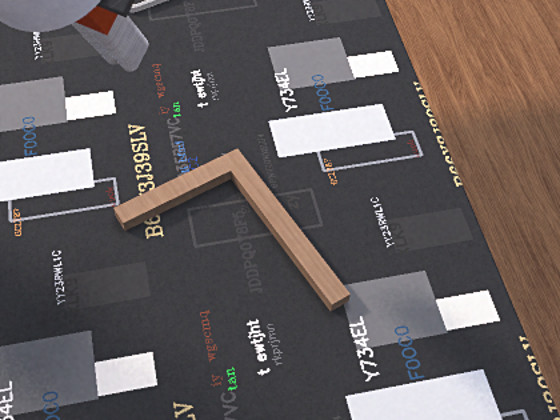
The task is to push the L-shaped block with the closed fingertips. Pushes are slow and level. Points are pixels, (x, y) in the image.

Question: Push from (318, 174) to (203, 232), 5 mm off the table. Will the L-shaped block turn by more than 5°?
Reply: No.
